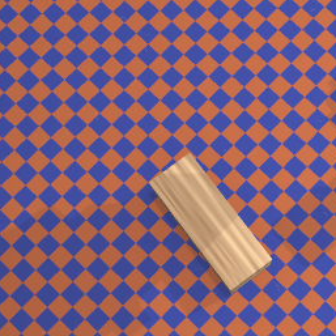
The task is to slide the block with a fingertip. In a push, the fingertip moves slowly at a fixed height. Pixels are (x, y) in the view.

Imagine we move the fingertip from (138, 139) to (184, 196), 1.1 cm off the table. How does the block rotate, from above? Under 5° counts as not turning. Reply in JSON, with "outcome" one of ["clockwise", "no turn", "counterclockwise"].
{"outcome": "no turn"}
